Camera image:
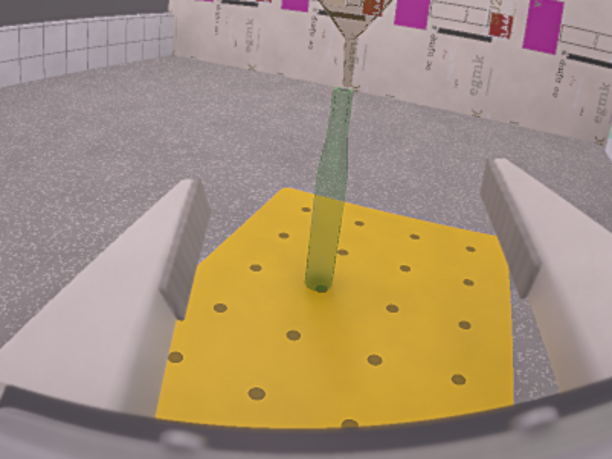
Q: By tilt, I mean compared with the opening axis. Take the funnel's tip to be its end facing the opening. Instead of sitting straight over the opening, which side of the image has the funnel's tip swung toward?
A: Right

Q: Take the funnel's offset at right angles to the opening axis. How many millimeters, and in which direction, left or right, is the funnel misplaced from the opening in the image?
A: 2.0 mm, right

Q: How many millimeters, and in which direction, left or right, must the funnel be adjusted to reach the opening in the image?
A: 2.0 mm, left

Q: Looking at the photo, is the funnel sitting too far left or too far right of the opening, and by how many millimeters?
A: Too far right, 2.0 mm

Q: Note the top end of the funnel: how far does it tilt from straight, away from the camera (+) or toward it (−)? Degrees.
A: -12°

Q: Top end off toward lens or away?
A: toward

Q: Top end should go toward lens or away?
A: away
